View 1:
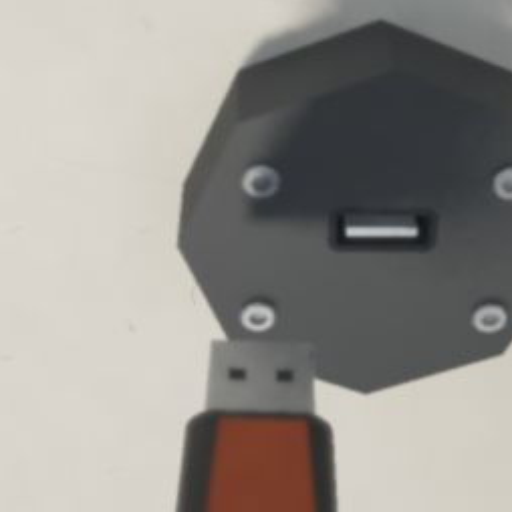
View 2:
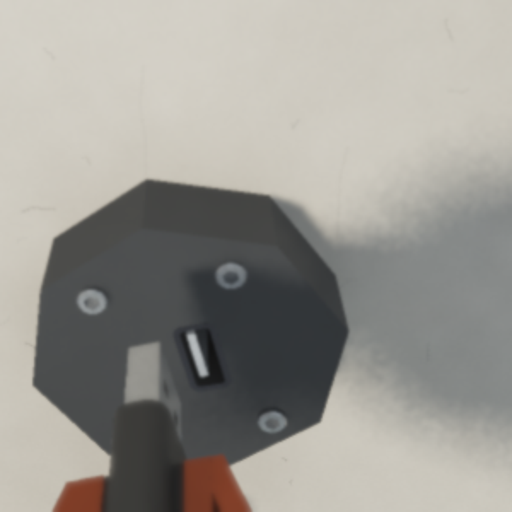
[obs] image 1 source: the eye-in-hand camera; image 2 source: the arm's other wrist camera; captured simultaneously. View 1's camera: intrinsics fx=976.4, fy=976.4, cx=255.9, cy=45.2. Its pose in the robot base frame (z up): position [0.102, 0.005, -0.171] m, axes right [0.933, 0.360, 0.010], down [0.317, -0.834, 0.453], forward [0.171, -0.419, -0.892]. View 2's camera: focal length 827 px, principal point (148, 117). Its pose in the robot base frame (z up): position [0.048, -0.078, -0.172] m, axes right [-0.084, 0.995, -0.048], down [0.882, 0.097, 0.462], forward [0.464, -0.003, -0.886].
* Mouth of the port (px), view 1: (383, 230)
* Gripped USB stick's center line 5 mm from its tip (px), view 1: (260, 385)
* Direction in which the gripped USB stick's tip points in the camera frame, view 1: [0.03, -0.42, 0.91]
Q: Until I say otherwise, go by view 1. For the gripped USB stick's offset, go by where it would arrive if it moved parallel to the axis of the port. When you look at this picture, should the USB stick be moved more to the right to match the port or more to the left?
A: right
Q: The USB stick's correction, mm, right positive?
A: 17.0 mm
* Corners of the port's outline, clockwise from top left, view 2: (178, 332), (208, 327), (226, 382), (196, 387)
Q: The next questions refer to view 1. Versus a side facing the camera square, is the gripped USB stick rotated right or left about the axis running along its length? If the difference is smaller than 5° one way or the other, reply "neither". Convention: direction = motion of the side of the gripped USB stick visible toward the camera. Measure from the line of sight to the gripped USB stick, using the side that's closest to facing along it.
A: neither
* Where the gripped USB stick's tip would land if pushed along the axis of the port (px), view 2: (160, 284)
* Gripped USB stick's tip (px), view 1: (261, 354)
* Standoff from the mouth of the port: 20.0 mm
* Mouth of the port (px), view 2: (202, 358)
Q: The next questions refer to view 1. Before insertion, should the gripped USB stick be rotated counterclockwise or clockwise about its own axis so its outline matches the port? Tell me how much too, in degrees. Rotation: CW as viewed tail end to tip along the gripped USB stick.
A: 0°
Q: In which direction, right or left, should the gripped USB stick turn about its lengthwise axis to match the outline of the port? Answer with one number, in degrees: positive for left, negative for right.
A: 0
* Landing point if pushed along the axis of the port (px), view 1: (259, 247)
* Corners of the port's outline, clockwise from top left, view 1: (337, 214), (431, 215), (427, 245), (335, 245)
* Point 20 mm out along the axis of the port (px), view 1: (404, 336)
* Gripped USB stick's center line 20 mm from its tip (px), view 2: (152, 496)
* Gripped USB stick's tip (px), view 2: (155, 376)
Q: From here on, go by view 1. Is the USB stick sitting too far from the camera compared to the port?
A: Yes
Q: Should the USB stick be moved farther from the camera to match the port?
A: No
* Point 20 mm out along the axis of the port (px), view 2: (204, 455)
